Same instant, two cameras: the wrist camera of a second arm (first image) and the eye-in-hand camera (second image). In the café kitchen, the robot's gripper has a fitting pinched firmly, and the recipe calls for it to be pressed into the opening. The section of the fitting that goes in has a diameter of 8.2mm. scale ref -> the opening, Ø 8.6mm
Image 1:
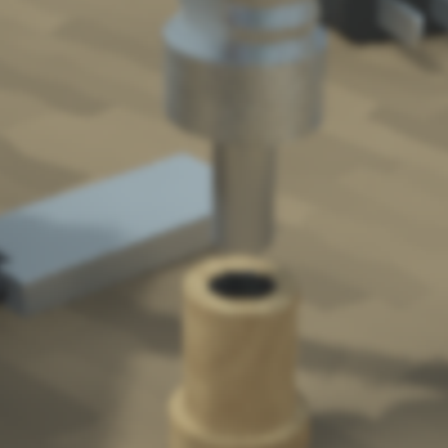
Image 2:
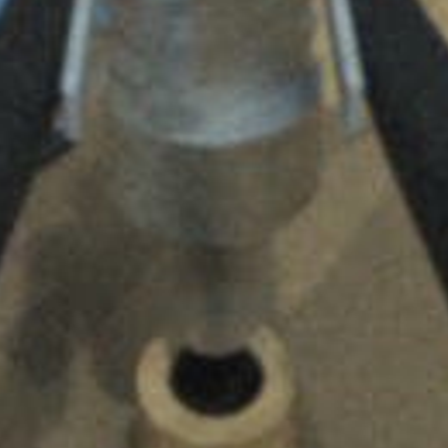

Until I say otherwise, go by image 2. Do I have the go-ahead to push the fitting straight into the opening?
Yes. It's lined up and straight, so guide it straight in.
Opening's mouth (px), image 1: (241, 285)
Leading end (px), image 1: (242, 243)
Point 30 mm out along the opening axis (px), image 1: (245, 63)
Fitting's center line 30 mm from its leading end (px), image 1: (246, 14)
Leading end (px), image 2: (215, 325)
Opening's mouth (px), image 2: (216, 375)
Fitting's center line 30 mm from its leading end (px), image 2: (211, 48)
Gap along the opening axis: 6.1 mm
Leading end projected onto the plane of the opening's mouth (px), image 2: (216, 375)
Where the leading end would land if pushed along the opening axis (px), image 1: (241, 285)
